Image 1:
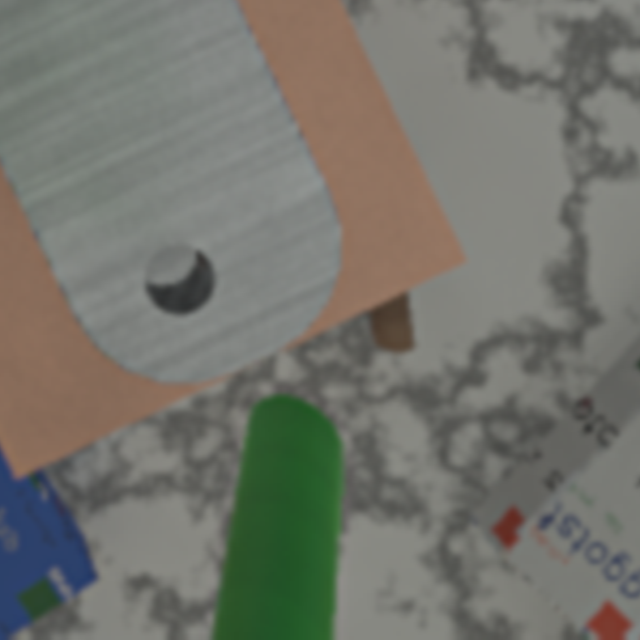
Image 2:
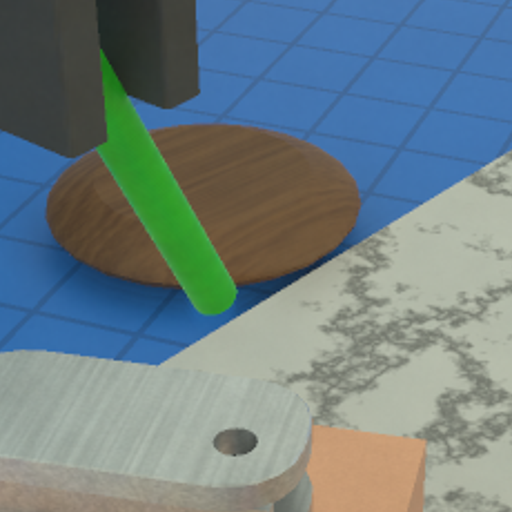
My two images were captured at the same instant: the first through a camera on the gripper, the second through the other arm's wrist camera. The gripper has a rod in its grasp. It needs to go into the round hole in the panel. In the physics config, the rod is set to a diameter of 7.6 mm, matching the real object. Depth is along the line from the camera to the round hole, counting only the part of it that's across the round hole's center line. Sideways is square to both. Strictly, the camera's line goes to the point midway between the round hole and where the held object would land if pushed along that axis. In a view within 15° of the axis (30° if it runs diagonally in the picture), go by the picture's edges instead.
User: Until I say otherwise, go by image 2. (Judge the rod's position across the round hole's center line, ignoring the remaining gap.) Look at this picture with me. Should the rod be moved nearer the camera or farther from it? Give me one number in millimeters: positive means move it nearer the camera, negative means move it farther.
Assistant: +2.0 mm
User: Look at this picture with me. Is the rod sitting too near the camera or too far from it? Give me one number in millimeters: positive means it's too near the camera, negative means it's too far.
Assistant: -2.0 mm
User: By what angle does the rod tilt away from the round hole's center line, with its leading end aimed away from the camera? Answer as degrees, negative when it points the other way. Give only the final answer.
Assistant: 22
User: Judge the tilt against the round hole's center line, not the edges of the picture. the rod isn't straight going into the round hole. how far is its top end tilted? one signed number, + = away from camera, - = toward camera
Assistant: -22°
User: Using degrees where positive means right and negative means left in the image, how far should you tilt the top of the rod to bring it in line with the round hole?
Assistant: 17°
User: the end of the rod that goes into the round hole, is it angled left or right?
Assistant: right
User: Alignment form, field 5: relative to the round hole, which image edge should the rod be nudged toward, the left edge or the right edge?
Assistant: Right edge
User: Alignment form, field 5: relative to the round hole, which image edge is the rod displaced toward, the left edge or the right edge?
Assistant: Left edge
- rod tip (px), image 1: (294, 440)
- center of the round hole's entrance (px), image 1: (179, 279)
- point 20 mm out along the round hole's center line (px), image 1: (253, 403)
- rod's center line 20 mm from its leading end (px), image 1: (273, 632)
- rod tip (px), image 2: (214, 295)
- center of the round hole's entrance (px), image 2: (235, 441)
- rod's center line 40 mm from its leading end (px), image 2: (125, 145)
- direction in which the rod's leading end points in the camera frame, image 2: [0.22, 0.50, 0.84]
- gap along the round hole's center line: 29.1 mm
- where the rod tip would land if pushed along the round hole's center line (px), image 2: (221, 435)
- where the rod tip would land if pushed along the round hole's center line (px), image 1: (178, 252)
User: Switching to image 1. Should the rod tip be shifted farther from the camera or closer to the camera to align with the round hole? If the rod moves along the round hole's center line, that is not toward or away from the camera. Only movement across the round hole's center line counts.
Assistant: farther
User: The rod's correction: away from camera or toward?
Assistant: Away from the camera.
